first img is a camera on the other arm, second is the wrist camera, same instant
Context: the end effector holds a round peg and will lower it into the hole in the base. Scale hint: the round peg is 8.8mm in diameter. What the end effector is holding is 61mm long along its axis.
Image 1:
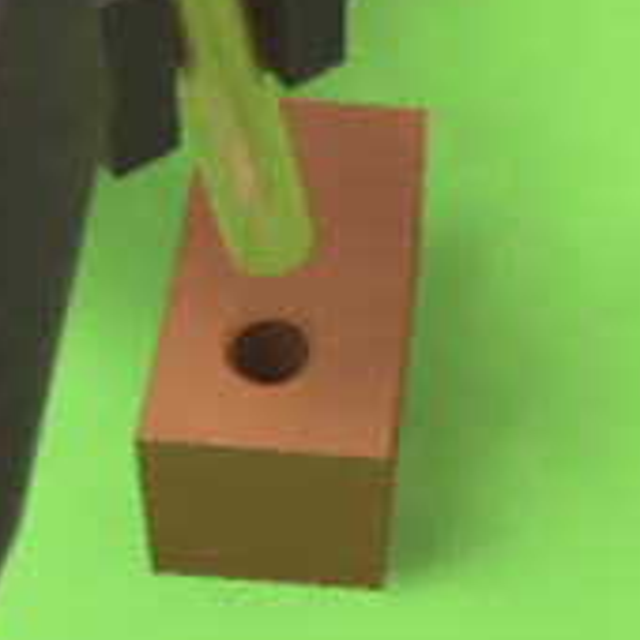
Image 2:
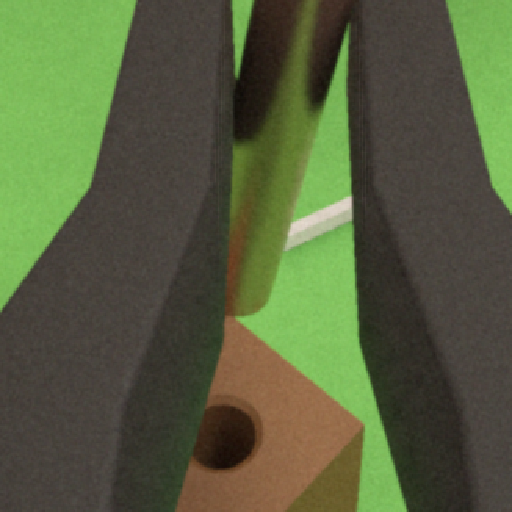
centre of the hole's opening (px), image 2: (221,432)
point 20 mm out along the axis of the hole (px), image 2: (213,349)
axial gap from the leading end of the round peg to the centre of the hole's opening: 26.3 mm
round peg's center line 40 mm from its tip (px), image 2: (294,38)
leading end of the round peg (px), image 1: (270,239)

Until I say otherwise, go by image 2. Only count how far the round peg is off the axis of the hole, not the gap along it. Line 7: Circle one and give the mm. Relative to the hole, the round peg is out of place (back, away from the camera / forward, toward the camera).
Back, away from the camera, 4.4 mm

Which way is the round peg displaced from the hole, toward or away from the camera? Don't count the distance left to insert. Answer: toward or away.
away
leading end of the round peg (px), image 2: (235,283)
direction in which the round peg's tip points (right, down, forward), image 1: [0.06, 0.63, 0.77]
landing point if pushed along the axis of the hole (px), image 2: (241,399)

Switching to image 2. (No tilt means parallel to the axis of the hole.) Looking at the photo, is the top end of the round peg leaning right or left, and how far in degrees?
Right, 10°
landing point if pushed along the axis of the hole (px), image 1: (274,385)

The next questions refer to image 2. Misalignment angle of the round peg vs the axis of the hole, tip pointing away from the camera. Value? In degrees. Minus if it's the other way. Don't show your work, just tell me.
+2

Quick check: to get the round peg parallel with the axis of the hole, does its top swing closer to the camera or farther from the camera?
farther
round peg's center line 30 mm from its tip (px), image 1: (214,58)
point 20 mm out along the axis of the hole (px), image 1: (266,237)

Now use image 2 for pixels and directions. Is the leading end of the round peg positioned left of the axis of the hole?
no

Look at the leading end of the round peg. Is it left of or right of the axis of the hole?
right
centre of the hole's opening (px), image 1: (269,346)

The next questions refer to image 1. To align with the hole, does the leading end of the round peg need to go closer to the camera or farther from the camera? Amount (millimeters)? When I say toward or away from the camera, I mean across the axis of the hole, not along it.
farther, 5.3 mm

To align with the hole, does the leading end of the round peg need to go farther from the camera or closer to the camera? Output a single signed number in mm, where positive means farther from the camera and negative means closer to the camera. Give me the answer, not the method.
+5.3
